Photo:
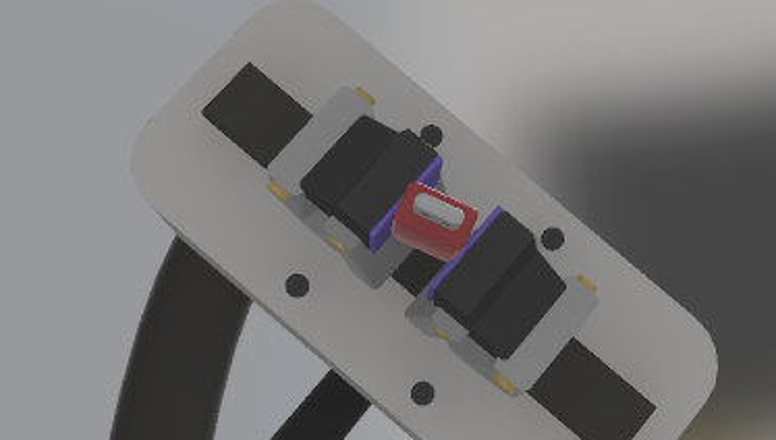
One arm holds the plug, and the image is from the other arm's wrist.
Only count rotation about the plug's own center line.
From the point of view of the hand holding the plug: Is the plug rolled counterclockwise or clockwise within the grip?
clockwise
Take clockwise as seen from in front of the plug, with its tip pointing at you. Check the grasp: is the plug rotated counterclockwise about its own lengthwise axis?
yes
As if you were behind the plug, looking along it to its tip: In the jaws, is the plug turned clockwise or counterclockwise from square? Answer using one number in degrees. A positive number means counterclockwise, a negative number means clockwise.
-16
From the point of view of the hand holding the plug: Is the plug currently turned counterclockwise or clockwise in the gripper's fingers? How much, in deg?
16° clockwise
